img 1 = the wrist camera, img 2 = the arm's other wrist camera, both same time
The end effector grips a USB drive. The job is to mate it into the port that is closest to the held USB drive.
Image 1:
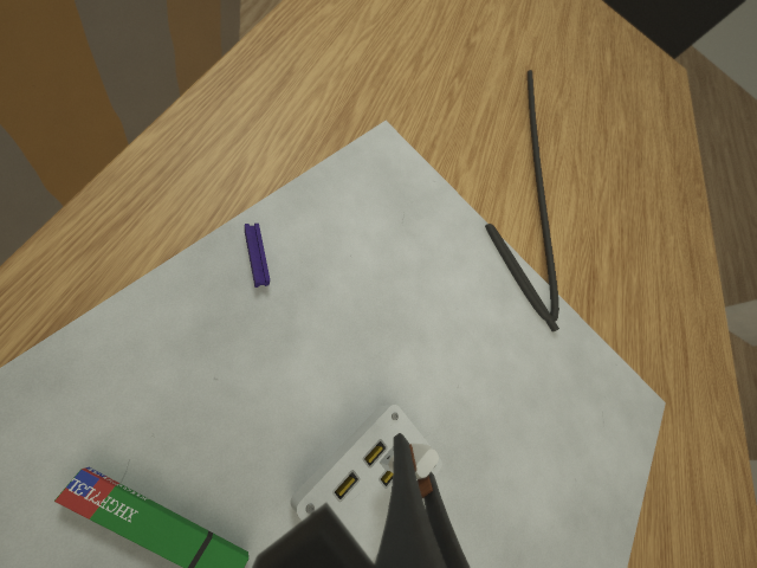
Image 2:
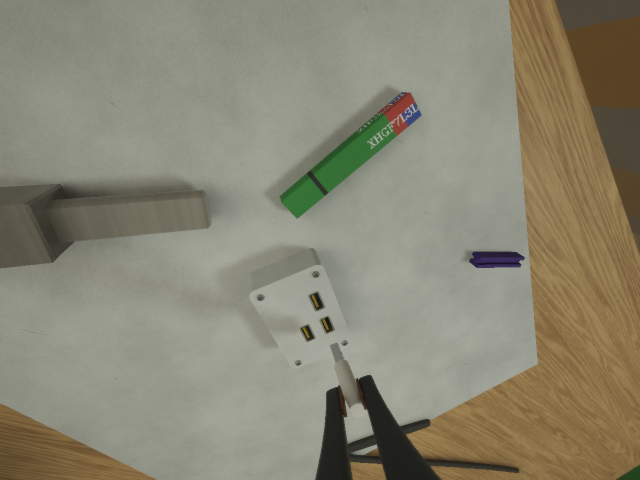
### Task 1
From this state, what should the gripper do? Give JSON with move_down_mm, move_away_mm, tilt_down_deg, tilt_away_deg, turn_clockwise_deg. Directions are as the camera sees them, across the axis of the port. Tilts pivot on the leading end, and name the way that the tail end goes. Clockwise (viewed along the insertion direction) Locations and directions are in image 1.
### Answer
{"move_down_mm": 0.1, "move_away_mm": 0.1, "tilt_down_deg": 0, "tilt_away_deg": 0, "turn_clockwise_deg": 0}
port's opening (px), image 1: [375, 453]
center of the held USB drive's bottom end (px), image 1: [390, 456]
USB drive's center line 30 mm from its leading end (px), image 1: [421, 461]
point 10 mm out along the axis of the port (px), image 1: [382, 454]
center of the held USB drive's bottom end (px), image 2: [336, 350]
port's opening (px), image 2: [327, 324]
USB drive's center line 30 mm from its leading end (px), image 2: [354, 400]
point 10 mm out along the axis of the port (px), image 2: [331, 337]
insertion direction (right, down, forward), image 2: [-0.23, -0.45, 0.86]
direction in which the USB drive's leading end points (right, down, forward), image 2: [-0.23, -0.46, 0.86]
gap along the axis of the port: 20.0 mm
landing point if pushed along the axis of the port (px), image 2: [327, 324]
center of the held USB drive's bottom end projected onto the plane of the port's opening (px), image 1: [375, 453]
